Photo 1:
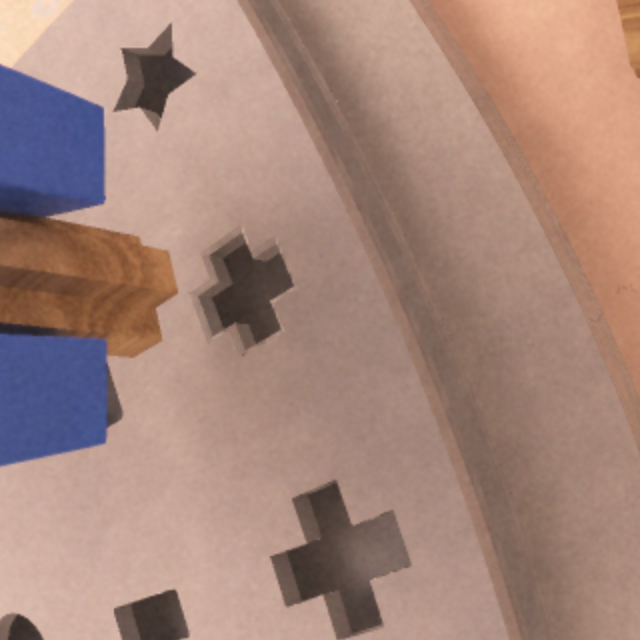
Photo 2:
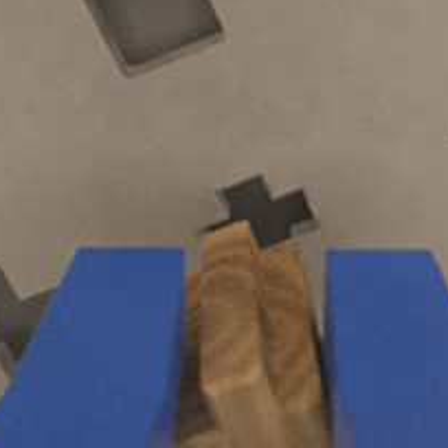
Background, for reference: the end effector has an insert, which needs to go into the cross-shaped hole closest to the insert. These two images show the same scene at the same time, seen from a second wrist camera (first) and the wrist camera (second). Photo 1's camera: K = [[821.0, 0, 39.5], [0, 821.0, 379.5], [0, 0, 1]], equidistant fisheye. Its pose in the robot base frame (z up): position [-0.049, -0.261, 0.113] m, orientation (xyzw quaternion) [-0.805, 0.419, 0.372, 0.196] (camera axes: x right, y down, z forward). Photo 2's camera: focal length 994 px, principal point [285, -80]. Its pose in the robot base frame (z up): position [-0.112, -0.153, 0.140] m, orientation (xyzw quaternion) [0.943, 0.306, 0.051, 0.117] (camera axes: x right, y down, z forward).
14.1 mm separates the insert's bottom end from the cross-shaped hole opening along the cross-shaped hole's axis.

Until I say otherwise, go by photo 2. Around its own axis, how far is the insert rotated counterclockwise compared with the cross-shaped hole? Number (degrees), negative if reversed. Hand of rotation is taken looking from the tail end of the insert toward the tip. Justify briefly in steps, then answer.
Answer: Across its tip, its midline runs from [195, 294] to [294, 258]
Matched to the cross-shaped hole, that would run from [196, 298] to [292, 255]
So it's rolled about 4° clockwise
So: -4
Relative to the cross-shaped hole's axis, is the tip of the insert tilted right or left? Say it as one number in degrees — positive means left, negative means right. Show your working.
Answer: Tip at [244, 276]
20 mm back along its center line: [253, 388]
If it were straight, that would be at [241, 413]
The difference has a component of 12.0 px right
At about 11.46 px/mm, that's 12.0 / 11.46 = 1.0 mm
Its tail end leans asin(1.0 / 20) = 3° that way, so its tip points left
So: 3
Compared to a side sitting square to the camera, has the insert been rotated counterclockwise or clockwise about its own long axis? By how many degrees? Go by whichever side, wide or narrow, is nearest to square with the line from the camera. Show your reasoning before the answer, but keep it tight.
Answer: Across its tip, its midline runs from [195, 294] to [294, 258]
Square to the camera, that would run from [192, 282] to [296, 271]
So it's rolled about 15° counterclockwise
So: 15° counterclockwise
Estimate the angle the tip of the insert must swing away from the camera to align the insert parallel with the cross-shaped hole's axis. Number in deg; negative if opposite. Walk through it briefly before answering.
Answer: Tip at [244, 276]
20 mm back along its center line: [253, 388]
If it were straight, that would be at [241, 413]
The difference has a component of 23.5 px toward the camera
At about 9.68 px/mm, that's 23.5 / 9.68 = 2.4 mm
Its tail end leans asin(2.4 / 20) = 7° that way, so its tip points away from the camera
So: -7
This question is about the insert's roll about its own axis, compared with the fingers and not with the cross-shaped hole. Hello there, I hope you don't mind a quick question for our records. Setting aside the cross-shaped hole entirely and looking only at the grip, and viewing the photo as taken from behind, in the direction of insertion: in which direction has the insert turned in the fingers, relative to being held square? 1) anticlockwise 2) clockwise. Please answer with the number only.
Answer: 1
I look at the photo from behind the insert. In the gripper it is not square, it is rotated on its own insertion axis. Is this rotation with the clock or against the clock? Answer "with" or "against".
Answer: against
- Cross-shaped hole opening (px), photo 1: [240, 290]
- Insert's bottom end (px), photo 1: [141, 297]
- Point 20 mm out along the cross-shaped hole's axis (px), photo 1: [127, 274]
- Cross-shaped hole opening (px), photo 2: [260, 231]
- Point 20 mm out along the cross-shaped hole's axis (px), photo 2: [260, 340]
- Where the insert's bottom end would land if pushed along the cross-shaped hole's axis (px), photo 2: [246, 206]
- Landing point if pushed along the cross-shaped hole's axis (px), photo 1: [218, 306]
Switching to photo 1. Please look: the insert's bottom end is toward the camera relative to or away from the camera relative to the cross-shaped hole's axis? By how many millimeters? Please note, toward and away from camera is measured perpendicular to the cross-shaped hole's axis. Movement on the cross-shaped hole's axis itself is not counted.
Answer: 3.1 mm away
